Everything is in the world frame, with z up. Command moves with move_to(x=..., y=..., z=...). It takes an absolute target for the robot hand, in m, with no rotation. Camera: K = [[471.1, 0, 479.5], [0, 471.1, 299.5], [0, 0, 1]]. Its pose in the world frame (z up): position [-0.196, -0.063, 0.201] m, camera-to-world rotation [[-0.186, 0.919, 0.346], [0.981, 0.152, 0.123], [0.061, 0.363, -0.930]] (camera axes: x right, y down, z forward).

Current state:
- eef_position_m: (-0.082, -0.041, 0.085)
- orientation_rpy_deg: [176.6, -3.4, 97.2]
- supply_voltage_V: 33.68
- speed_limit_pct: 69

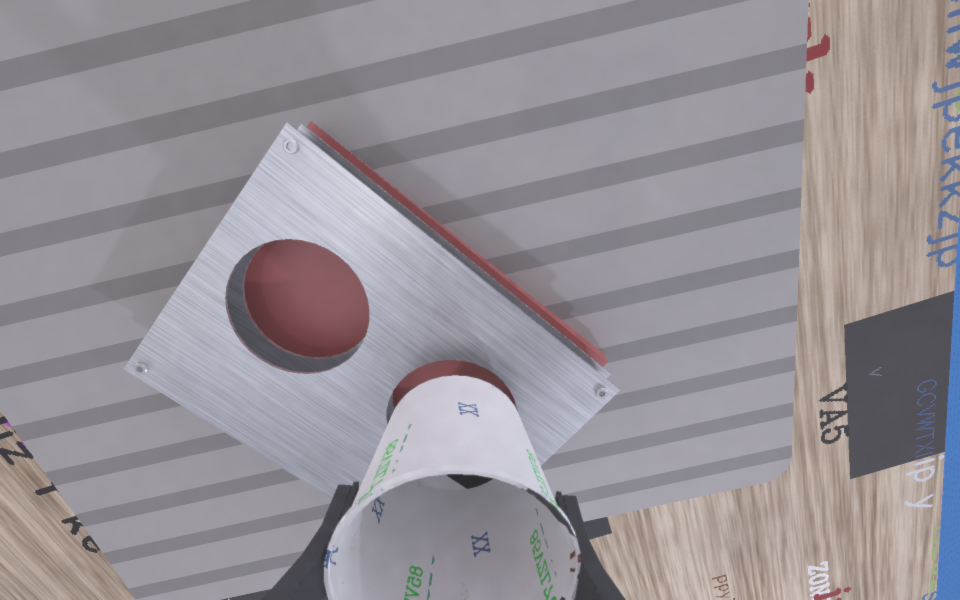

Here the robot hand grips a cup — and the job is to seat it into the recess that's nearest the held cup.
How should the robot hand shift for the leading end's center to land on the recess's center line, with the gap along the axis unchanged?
move_to(x=-0.079, y=-0.043, z=0.085)
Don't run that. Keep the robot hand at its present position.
move_to(x=-0.082, y=-0.041, z=0.085)
